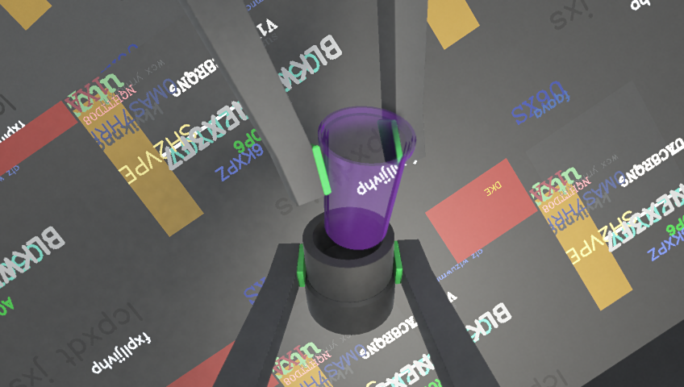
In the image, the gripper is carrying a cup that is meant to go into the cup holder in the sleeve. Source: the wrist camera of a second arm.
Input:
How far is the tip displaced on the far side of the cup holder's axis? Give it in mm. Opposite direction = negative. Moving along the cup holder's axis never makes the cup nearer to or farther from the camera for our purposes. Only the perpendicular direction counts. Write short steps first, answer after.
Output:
Tip at (355, 223), cup holder at (348, 234)
Gap along the axis ≈ 4.1 mm
Pushed straight in, it lands at (356, 231)
Its miss has a component of 2.5 px to the far side
Scale that way ≈ 1.67 px/mm
Offset = 2.5 / 1.67 = 1.5 mm
Answer: 1.5
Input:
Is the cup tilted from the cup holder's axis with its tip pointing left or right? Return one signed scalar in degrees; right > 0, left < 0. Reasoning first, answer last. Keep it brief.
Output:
Tip at (355, 223)
30 mm back along its center line: (363, 165)
If it were straight, that would be at (354, 154)
The difference has a component of 7.7 px right
At about 3.01 px/mm, that's 7.7 / 3.01 = 2.6 mm
Its back end leans asin(2.6 / 30) = 5° that way, so its tip points left
Answer: -5
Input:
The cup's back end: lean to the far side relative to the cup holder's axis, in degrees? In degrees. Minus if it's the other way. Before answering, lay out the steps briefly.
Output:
Tip at (355, 223)
30 mm back along its center line: (363, 165)
If it were straight, that would be at (354, 154)
The difference has a component of 9.0 px to the near side
At about 1.46 px/mm, that's 9.0 / 1.46 = 6.2 mm
Its back end leans asin(6.2 / 30) = 12° that way, so its tip points to the far side
Answer: -12
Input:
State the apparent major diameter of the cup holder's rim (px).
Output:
72 px
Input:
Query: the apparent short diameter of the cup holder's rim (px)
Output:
47 px
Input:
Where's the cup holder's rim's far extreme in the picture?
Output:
(348, 212)
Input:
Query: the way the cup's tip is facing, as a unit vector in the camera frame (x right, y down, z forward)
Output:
[-0.05, 0.69, 0.72]
